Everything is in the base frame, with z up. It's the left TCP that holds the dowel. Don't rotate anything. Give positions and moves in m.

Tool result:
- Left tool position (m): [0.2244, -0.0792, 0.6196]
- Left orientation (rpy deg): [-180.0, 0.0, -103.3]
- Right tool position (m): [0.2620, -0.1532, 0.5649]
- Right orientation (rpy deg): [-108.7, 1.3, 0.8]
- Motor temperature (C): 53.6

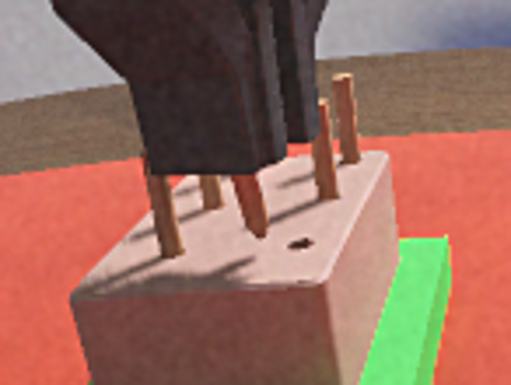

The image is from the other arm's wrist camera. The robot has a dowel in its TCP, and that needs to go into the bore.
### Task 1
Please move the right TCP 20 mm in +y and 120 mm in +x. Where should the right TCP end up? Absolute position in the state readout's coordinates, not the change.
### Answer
[0.3820, -0.1332, 0.5649]

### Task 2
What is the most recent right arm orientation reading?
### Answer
[-108.7, 1.3, 0.8]
